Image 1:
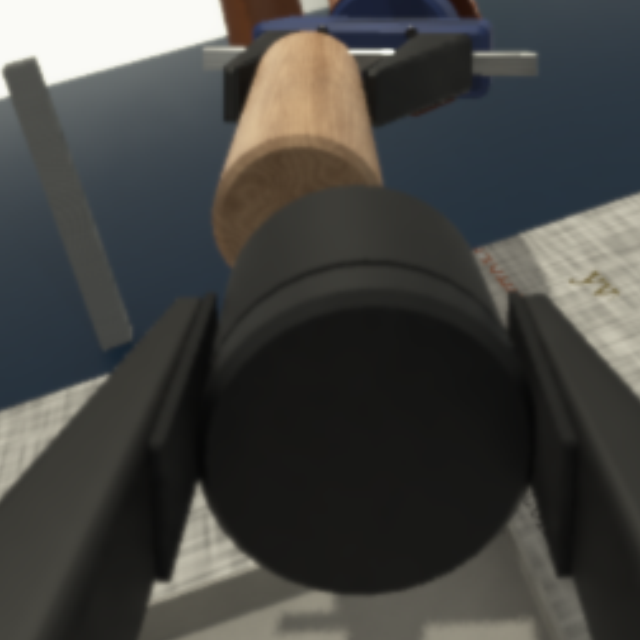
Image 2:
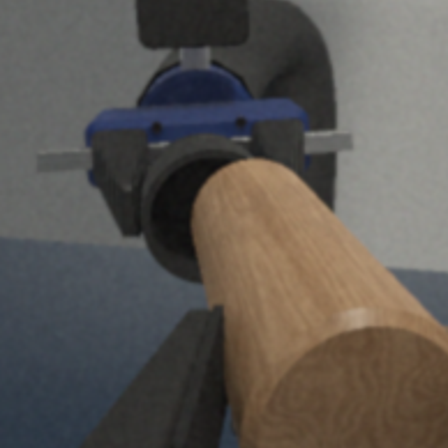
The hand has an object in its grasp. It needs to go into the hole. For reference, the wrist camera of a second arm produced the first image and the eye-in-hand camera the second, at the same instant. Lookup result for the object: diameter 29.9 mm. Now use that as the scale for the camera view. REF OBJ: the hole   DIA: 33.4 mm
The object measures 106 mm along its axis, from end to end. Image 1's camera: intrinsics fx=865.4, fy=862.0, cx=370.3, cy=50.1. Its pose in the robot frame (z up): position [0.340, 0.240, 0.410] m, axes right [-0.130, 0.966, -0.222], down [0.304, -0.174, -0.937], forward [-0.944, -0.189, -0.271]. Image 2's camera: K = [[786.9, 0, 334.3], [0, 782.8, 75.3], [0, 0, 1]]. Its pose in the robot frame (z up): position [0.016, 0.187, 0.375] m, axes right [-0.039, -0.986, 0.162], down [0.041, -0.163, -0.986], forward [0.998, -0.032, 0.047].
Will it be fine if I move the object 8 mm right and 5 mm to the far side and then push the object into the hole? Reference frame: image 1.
Yes. It's already straight, so go ahead.
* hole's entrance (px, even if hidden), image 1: [355, 307]
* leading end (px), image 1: [300, 221]
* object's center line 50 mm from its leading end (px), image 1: [305, 136]
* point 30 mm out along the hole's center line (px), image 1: [348, 227]
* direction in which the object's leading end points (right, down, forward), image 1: [0.06, 0.19, -0.98]
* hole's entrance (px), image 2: [212, 217]
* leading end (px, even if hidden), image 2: [252, 217]
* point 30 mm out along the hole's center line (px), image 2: [222, 247]
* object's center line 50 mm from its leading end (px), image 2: [287, 282]
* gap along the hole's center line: 22 mm
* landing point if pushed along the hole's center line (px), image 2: [241, 198]
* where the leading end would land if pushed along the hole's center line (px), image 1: [297, 280]
